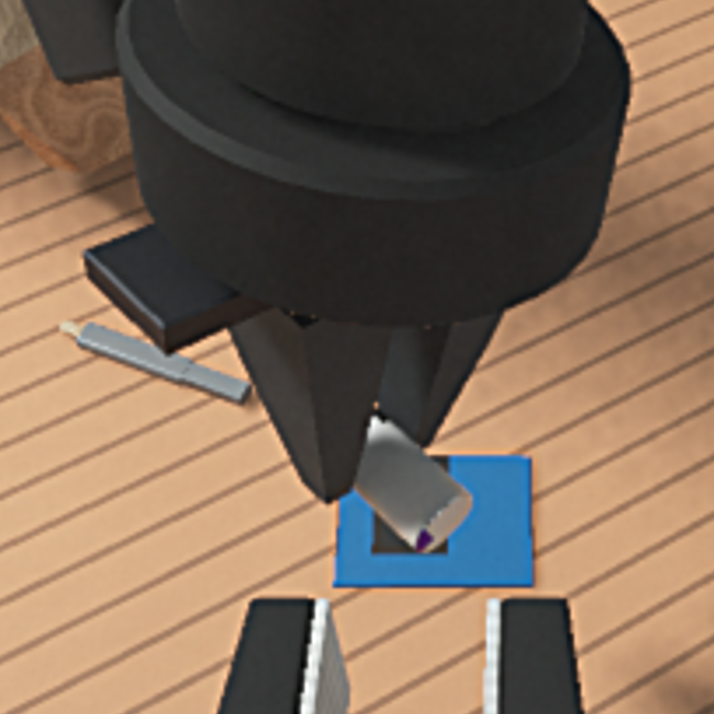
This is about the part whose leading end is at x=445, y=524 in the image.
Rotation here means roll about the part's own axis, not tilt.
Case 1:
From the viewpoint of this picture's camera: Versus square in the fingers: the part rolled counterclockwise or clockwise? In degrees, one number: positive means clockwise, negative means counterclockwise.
-27
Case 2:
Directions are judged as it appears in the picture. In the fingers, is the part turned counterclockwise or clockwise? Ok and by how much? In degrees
Counterclockwise, 27°
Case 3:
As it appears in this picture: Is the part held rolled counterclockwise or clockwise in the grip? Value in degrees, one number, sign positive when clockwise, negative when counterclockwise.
-27
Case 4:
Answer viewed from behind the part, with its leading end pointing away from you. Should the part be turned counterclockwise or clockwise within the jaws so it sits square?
Counterclockwise
